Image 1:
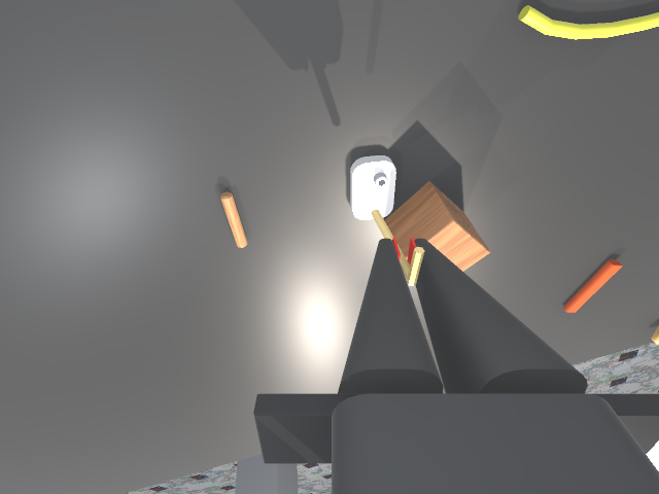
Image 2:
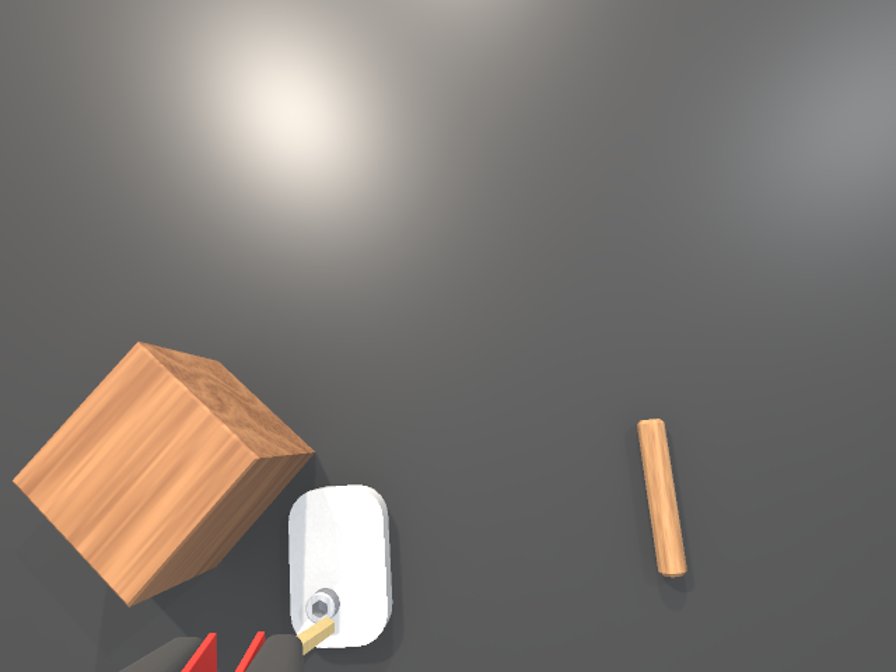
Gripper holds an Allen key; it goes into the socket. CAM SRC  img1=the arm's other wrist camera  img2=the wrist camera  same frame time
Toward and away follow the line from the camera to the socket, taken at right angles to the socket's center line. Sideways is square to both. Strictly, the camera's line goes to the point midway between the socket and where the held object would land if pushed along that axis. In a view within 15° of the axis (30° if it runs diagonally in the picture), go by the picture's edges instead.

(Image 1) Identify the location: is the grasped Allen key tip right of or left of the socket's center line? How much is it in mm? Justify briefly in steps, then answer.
Tip at (374, 212), socket at (381, 182)
Gap along the axis ≈ 23.9 mm
Pushed straight in, it lands at (366, 188)
Its miss has a component of 16.4 px left
Scale that way ≈ 1.76 px/mm
Offset = 16.4 / 1.76 = 9.3 mm
Final answer: Left, 9.3 mm

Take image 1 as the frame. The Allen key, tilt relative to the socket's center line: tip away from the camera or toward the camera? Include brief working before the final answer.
If it were straight, the Allen key would be seen about 38° from end-on
It's seen about 42° from end-on
Its rear end leans 42 - 38 = 4° away from the camera, so its tip points toward the camera
Final answer: Toward

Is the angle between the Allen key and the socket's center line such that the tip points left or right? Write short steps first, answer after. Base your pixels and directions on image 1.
Tip at (374, 212)
50 mm back along its center line: (412, 280)
If it were straight, that would be at (398, 280)
The difference has a component of 12.6 px right
At about 2.37 px/mm, that's 12.6 / 2.37 = 5.3 mm
Its rear end leans asin(5.3 / 50) = 6° that way, so its tip points left
Final answer: Left
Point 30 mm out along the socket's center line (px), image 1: (394, 213)
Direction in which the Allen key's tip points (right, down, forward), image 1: [-0.24, -0.68, 0.69]
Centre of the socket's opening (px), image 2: (319, 609)
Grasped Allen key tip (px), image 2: (327, 626)
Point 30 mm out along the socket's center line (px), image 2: (276, 650)
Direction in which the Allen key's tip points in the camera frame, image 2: [0.22, 0.18, 0.96]
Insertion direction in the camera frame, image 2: [0.09, 0.16, 0.98]
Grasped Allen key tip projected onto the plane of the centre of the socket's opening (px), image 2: (354, 597)

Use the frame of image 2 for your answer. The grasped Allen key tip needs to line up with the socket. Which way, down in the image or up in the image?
Down

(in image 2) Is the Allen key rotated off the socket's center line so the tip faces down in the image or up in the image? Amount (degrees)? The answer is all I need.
Down, 1°
